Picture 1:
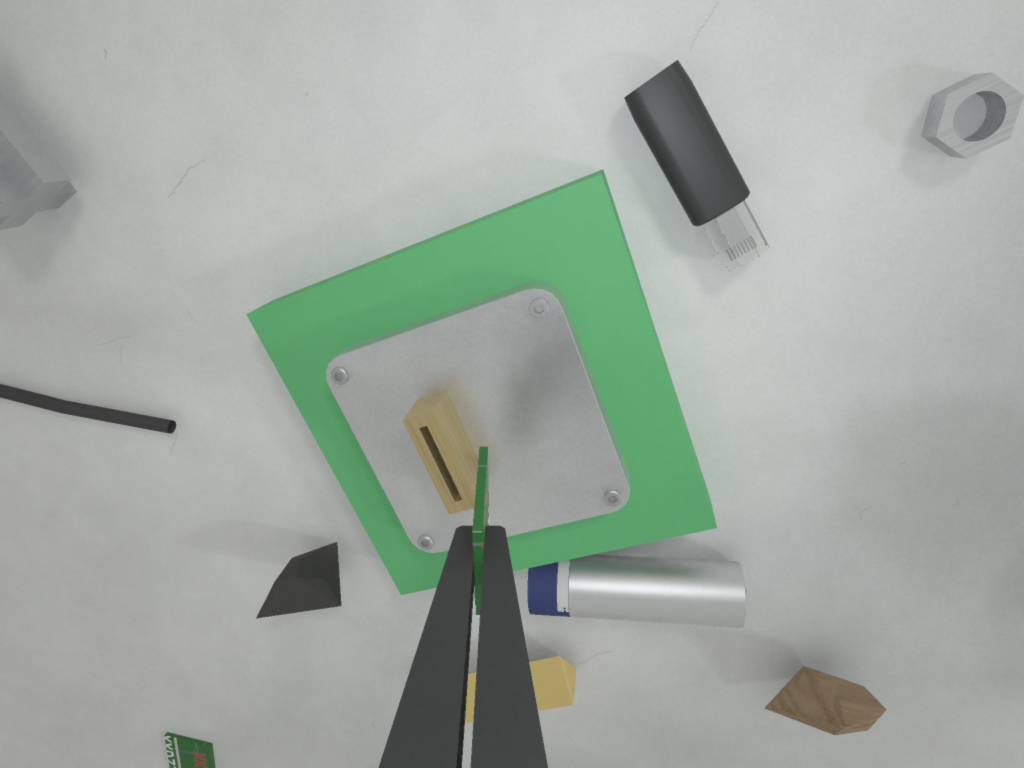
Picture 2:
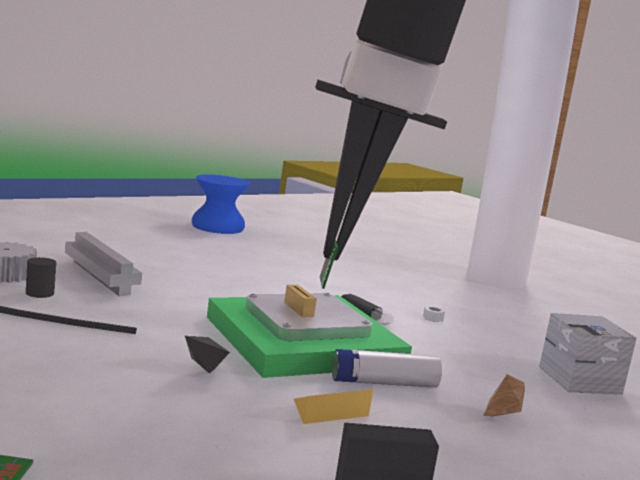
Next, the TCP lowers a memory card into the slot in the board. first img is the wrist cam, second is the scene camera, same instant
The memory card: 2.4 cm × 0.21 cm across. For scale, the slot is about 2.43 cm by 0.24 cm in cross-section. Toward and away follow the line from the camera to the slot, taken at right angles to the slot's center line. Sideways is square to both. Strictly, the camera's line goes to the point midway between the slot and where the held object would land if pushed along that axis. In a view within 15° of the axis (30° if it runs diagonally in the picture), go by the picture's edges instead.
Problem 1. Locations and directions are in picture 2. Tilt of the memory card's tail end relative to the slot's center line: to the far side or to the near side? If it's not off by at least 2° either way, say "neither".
near side
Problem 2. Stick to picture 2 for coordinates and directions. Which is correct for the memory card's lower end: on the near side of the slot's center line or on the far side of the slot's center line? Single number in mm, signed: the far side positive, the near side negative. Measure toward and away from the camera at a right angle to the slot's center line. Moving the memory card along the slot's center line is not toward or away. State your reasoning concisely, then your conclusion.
Picture 2: leading end at [321, 282], slot at [301, 291]
Picture 1: leading end at [484, 485], slot at [441, 464]
Let g be the gap along the axis, d the offset away from picture 2's camera, and s the offset to the right in picture 2
s ≈ 13.7 mm
In picture 2 it looks 8.0 mm out along the axis: 0.96 g + 0.29 d = 8.0
In picture 1 it looks -0.4 mm out along the axis: 0.57 g - 0.78 d - 0.27 s = -0.4
Solving: g = 7.9 mm, d = 1.5 mm
So: +1.5
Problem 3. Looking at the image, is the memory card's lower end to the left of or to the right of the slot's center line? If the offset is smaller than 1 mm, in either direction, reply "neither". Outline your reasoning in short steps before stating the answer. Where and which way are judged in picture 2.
Leading end at [321, 282], slot at [301, 291]
Gap along the axis ≈ 7.9 mm
Pushed straight in, it lands at [320, 293]
Its miss has a component of 19.0 px right
Scale that way ≈ 1.39 px/mm
Offset = 19.0 / 1.39 = 13.7 mm
So: right
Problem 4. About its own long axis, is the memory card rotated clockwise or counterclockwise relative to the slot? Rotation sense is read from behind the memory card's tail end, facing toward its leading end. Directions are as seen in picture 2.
clockwise
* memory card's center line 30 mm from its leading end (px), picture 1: [479, 568]
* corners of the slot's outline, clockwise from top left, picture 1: [419, 428], [427, 425], [462, 499], [454, 501]
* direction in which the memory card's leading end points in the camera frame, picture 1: [0.00, -0.46, 0.89]
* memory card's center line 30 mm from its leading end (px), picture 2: [334, 244]
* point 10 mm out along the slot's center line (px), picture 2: [303, 278]
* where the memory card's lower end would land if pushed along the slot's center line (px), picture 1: [490, 469]
